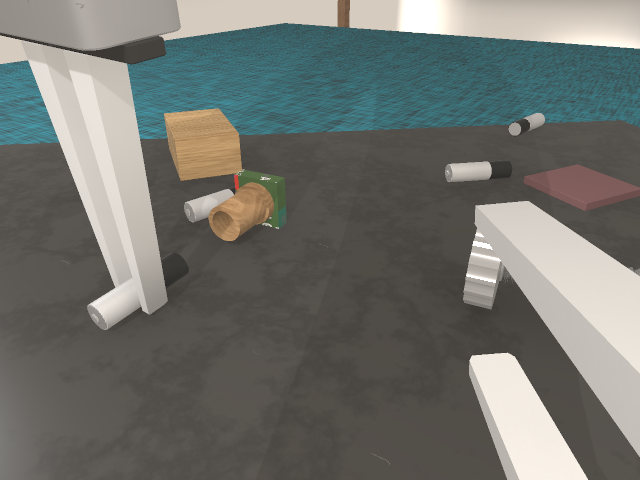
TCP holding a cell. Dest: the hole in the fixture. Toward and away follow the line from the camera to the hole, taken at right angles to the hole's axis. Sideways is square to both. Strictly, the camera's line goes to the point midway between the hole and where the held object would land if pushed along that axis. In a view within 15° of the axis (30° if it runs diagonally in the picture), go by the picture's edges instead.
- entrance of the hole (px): [224, 224]
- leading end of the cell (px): [179, 263]
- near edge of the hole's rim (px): [232, 218]
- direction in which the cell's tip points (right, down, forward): [0.58, -0.47, 0.67]
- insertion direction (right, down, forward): [0.45, -0.44, 0.78]

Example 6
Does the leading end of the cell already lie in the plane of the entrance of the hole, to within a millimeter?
no
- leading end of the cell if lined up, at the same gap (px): [175, 257]
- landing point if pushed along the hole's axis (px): [227, 229]

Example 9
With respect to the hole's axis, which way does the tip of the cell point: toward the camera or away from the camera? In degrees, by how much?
toward, 9°
